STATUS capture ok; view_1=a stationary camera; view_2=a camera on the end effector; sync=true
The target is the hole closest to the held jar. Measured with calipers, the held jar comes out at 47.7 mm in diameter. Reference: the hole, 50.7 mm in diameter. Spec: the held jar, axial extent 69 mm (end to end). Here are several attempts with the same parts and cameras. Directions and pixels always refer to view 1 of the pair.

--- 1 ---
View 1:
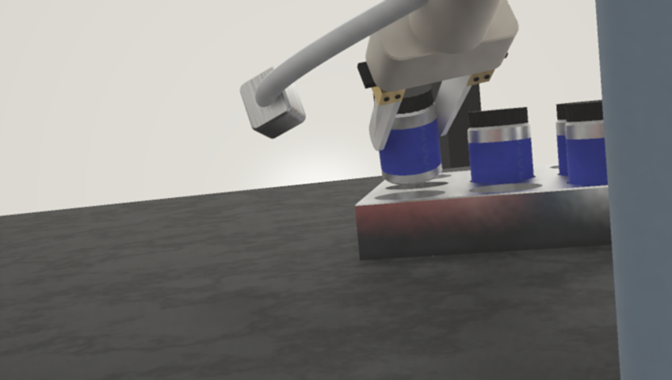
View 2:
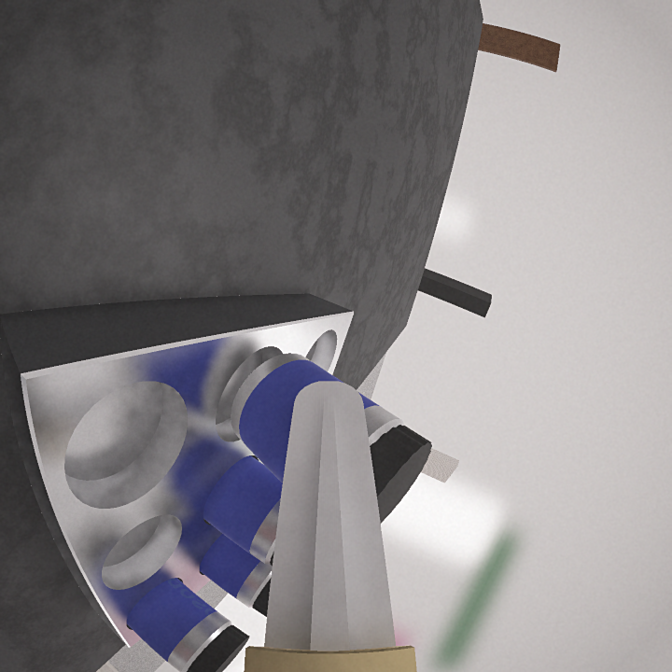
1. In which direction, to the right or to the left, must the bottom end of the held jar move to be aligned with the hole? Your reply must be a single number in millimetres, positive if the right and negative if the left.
+2.8
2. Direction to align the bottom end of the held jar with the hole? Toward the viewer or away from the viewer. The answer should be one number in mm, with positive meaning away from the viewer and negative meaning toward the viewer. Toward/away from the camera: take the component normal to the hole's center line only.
-2.4
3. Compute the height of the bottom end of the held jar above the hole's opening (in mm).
8.9

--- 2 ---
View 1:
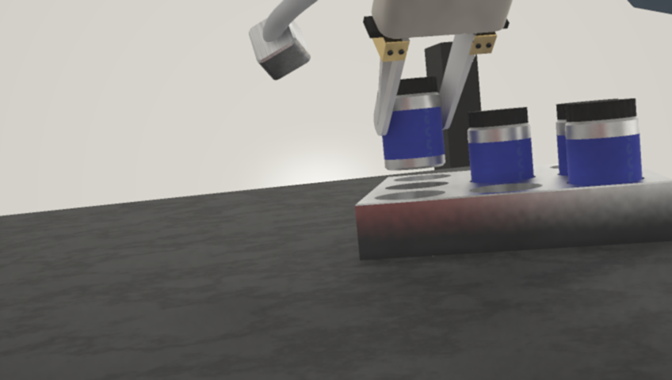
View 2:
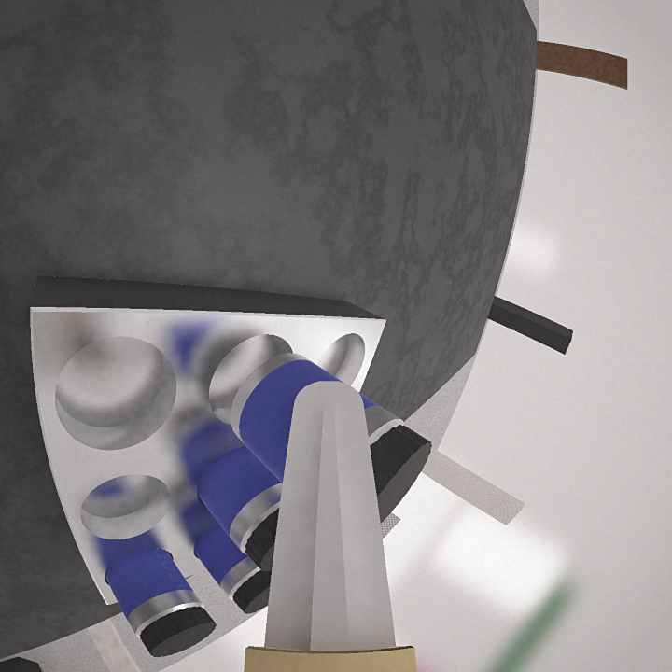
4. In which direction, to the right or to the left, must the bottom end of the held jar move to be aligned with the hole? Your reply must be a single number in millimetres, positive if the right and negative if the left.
0.0
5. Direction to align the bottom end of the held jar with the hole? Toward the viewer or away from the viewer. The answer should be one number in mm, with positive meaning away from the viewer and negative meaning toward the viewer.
0.0
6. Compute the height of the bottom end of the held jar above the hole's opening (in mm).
14.5
